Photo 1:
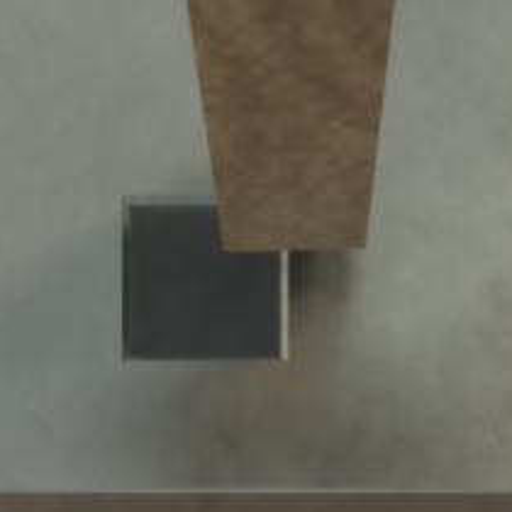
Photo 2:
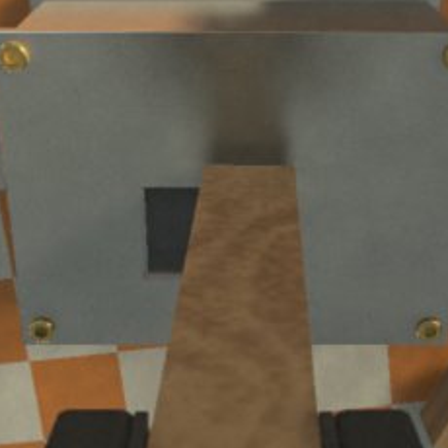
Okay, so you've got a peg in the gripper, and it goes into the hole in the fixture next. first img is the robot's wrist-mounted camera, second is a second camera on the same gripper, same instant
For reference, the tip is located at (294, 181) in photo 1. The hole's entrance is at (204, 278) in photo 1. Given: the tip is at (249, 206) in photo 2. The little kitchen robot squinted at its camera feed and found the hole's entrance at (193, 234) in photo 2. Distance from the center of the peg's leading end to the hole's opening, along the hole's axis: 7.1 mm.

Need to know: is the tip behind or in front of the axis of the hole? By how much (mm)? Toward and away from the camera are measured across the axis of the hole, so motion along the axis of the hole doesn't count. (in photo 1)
behind, 10 mm
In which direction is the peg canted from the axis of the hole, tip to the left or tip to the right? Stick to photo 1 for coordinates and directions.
right
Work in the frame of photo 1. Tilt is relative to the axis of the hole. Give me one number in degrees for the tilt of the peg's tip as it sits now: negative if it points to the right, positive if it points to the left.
-2°
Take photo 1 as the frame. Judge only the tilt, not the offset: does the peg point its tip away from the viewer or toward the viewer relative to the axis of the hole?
toward
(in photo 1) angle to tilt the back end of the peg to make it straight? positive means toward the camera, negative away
+3°
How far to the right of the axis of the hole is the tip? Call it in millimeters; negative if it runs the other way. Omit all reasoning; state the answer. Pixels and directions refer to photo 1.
14
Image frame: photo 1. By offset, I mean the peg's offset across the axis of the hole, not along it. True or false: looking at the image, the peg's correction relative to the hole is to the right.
False
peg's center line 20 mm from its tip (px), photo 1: (293, 83)
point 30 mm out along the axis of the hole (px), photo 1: (188, 163)
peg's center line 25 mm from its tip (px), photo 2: (246, 253)
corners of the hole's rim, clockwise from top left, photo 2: (143, 190), (241, 190), (240, 275), (147, 275)
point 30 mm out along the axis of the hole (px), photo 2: (187, 298)
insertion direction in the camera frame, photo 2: [0.00, -0.39, 0.92]
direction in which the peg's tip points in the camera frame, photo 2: [0.04, -0.35, 0.94]
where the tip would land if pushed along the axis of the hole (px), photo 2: (248, 194)
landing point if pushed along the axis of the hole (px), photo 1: (293, 207)
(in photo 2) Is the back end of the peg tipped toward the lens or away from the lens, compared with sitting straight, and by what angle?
Toward the lens, 3°
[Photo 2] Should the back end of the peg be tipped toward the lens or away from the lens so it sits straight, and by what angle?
Away from the lens, 3°
